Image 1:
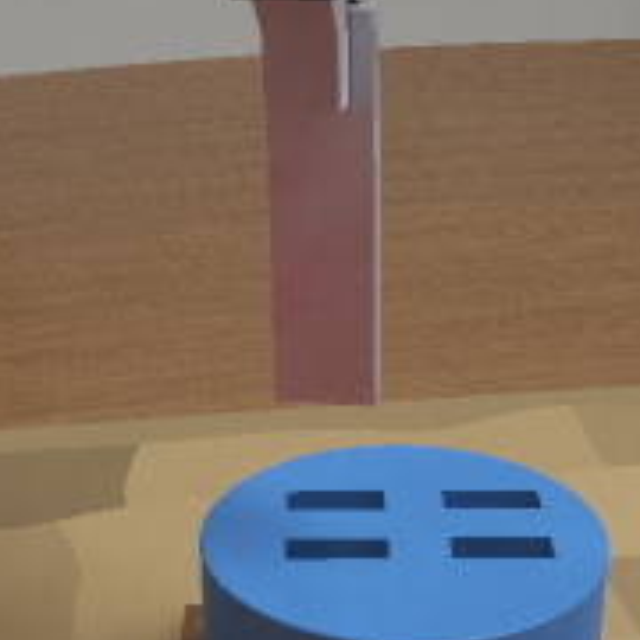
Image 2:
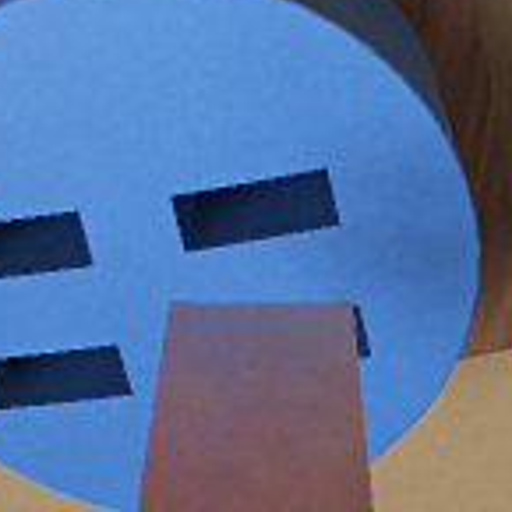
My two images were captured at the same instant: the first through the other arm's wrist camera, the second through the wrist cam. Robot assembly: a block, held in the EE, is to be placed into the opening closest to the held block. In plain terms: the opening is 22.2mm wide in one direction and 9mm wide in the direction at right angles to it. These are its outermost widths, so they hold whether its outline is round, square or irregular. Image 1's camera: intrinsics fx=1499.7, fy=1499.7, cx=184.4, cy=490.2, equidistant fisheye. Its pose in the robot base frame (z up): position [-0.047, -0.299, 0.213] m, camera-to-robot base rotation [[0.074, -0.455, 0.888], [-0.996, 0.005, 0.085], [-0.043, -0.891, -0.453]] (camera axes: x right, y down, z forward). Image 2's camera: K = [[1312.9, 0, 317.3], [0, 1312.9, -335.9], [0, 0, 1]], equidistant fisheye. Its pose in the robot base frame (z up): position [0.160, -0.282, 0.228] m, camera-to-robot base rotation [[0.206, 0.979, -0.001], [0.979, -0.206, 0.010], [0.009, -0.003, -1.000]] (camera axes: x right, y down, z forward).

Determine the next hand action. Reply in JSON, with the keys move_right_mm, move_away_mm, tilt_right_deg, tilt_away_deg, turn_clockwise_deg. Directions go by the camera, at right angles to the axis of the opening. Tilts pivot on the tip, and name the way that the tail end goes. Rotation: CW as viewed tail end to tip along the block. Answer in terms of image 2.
{"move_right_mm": -1.9, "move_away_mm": 0.5, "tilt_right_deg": -1, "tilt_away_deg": -3, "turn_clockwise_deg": -12}

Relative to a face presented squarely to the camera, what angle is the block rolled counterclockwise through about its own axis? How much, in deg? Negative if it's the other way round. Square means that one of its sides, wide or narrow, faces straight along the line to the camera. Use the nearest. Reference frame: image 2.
2
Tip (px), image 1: (327, 397)
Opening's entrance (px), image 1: (337, 548)
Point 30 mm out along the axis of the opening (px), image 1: (337, 420)
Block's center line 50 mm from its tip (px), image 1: (324, 154)
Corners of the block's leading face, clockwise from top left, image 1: (282, 388), (380, 394), (374, 406), (274, 400)
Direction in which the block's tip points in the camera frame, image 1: [0.04, 0.91, 0.40]
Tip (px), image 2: (261, 328)
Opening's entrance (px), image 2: (255, 211)
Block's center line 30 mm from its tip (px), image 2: (257, 487)
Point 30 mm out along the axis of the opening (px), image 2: (246, 310)
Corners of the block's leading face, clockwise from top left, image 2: (169, 300), (352, 300), (351, 353), (172, 353)
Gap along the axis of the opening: 0.0350 m
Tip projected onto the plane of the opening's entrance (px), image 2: (269, 209)
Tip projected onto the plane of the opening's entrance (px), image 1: (327, 548)
